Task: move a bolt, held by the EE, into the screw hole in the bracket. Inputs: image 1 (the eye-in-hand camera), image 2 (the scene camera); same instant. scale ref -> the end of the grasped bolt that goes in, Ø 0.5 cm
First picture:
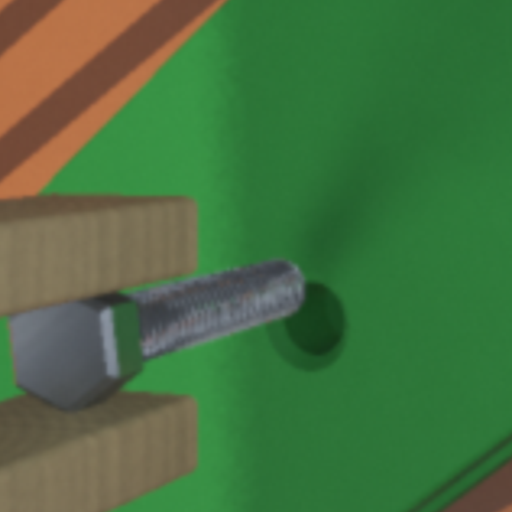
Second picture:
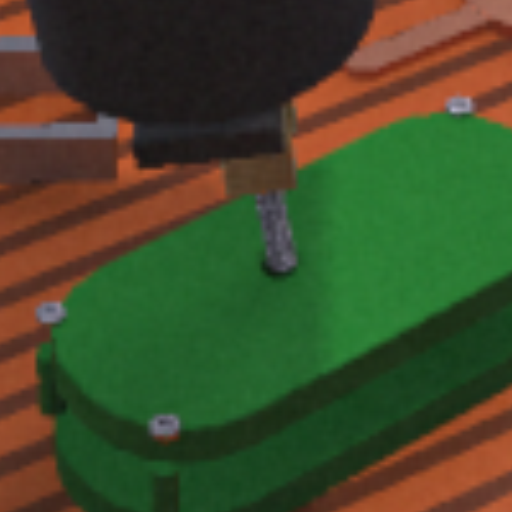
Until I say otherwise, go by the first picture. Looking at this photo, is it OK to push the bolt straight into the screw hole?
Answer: No. Swing the bolt's rear end 10° away from the camera, pivoting on its tip. Shift the bolt 3 mm down in the image. Then guide it straight in.
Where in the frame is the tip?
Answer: (280, 287)
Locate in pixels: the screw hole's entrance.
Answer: (306, 320)
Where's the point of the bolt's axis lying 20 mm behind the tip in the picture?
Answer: (164, 319)
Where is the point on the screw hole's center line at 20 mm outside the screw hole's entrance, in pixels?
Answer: (158, 367)
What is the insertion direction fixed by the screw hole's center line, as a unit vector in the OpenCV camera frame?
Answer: [0.49, -0.05, 0.87]
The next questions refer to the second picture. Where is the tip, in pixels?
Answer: (282, 262)
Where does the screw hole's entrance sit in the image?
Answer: (279, 261)
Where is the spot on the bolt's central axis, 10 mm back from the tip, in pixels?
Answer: (274, 221)
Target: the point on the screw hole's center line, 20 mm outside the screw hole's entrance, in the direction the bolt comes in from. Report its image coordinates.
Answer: (281, 174)
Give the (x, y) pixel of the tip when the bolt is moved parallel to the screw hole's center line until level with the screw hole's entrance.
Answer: (282, 274)
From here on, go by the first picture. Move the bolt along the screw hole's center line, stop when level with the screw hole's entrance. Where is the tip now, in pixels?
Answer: (299, 282)
